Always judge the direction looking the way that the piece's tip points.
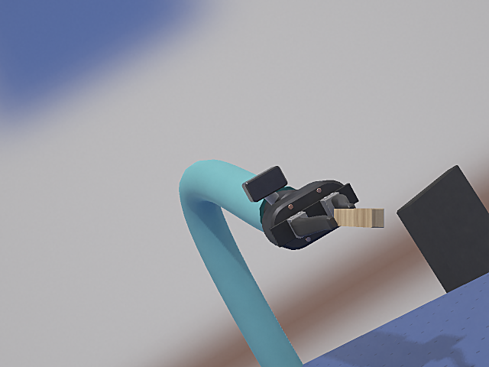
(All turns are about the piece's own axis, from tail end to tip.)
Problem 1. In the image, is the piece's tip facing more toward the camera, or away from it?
toward

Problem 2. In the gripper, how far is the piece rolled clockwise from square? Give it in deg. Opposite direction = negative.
-30

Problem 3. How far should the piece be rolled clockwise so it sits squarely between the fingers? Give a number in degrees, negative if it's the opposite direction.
30
